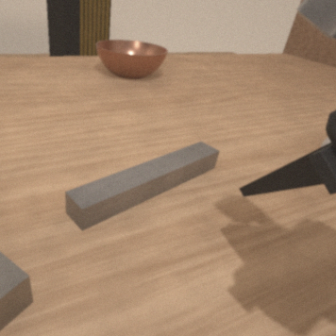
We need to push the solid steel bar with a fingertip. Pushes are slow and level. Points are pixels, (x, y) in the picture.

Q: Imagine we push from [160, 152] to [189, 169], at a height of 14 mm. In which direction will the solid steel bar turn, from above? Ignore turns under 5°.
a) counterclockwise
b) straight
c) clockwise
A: c
